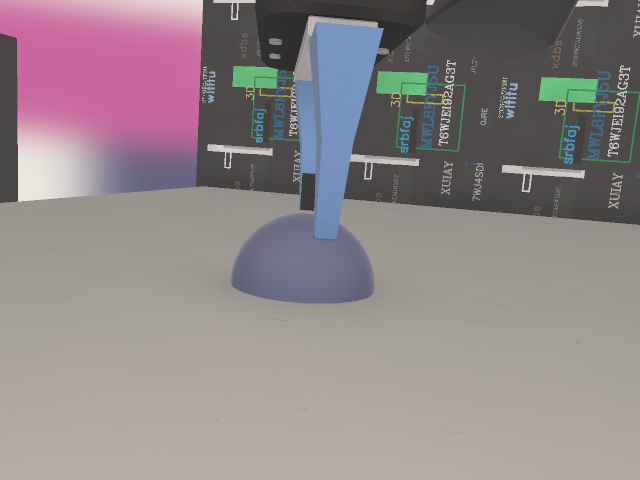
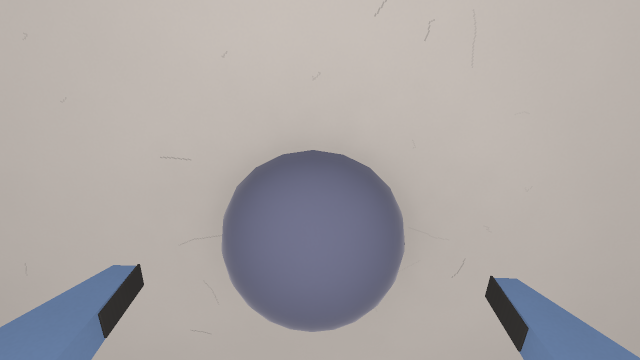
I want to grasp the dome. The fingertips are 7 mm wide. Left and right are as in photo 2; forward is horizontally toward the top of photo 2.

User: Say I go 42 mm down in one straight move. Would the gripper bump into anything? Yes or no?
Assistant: Yes
